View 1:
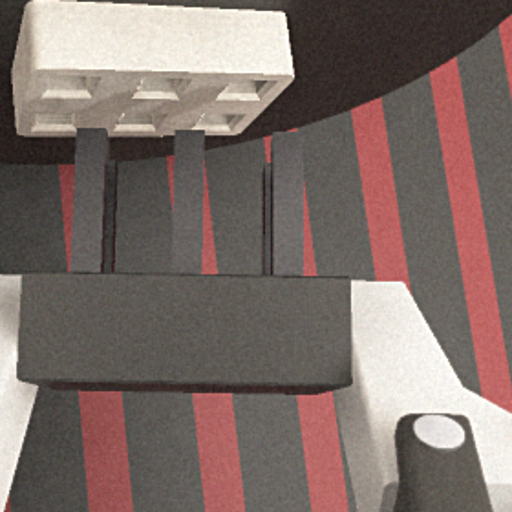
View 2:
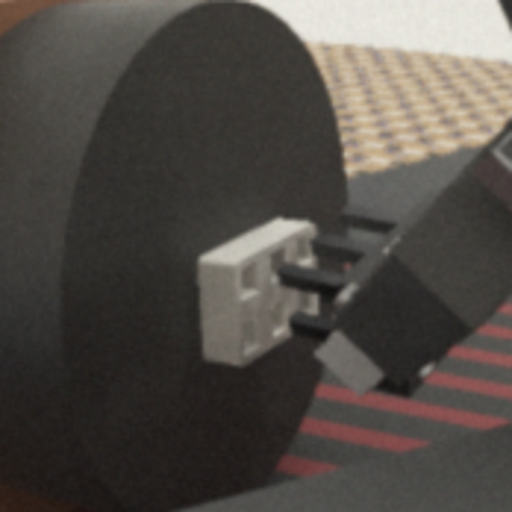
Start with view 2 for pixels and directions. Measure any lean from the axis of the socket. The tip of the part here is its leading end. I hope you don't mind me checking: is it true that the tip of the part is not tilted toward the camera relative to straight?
Yes
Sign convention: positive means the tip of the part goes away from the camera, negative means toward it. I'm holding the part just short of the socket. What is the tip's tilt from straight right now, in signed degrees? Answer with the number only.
7
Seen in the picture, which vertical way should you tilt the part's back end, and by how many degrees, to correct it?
Up, 4°
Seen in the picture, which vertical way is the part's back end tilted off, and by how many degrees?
Down, 4°
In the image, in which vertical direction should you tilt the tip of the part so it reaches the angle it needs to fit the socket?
Down
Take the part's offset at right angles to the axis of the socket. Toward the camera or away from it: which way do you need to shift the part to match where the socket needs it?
Toward
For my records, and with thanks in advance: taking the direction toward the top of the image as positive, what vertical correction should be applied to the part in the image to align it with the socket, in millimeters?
-6 mm
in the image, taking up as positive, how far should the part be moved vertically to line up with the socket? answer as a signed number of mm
-6 mm
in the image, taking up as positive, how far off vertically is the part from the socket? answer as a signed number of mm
+6 mm
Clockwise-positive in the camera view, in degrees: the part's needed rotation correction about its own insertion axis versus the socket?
18°
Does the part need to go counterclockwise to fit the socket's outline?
No
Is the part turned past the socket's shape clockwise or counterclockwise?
counterclockwise
